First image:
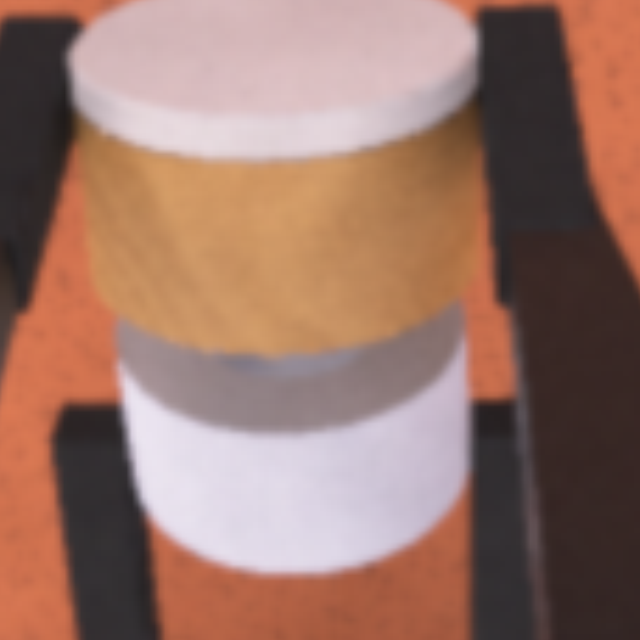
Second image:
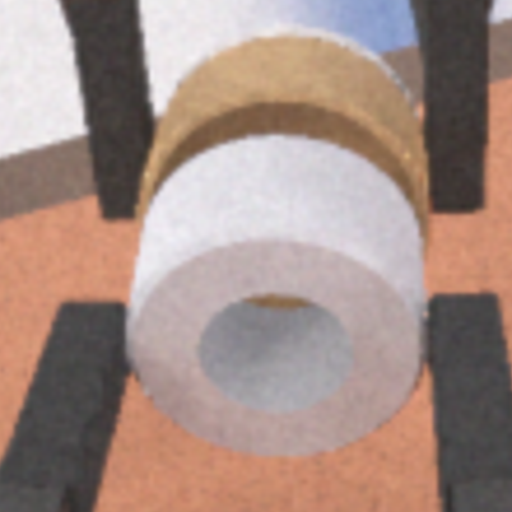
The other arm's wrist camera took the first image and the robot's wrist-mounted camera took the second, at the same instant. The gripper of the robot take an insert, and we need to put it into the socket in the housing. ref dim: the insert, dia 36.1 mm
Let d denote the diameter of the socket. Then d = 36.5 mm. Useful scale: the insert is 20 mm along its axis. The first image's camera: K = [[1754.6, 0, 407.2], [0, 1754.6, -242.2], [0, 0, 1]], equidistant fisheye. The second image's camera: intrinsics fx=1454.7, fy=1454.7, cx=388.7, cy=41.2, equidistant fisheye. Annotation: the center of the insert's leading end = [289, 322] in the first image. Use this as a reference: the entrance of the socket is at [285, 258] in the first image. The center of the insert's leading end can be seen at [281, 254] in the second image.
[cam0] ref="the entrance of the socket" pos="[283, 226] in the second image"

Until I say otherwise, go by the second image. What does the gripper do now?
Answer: Swing the insert's tail end 7° towards the camera, pivoting on its leading end. Then slide it straight in.
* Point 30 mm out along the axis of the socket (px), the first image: [301, 497]
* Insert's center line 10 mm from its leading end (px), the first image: [296, 396]
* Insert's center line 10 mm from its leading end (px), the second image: [278, 302]
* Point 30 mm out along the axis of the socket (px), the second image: [272, 349]
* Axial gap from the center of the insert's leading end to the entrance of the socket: 7.6 mm
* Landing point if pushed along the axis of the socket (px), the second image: [283, 226]
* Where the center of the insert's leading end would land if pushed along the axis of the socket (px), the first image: [285, 258]
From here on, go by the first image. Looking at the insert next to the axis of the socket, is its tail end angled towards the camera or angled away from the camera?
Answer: Away
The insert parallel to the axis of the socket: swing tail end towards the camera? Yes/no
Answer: Yes
